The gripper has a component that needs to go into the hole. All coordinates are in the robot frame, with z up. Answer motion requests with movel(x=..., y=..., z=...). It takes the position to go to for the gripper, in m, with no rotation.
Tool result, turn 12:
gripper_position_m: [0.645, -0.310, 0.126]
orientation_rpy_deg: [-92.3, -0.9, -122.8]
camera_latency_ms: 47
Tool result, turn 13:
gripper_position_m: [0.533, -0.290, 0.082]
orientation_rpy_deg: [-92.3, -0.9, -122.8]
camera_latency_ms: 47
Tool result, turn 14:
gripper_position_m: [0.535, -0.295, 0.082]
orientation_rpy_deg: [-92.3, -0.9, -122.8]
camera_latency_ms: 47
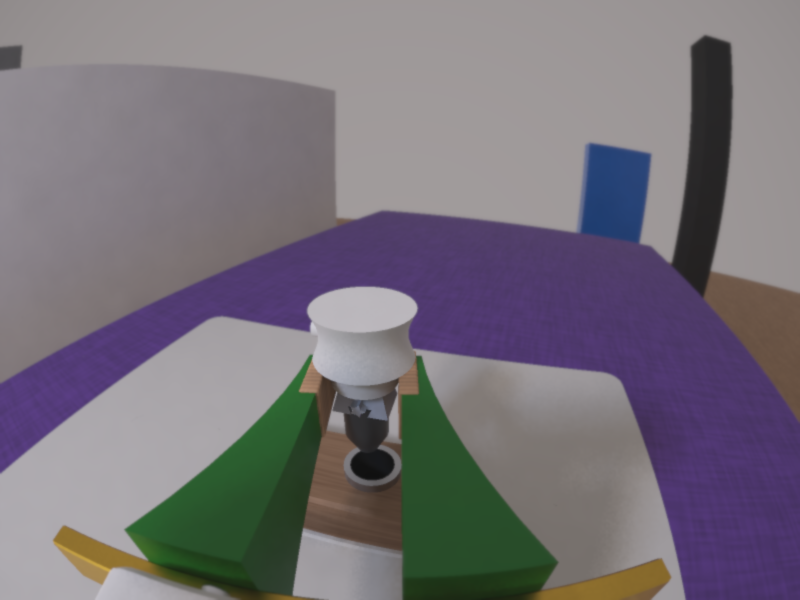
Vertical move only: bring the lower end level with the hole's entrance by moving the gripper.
movel(x=0.535, y=-0.295, z=0.067)
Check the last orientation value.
[-92.3, -0.9, -122.8]
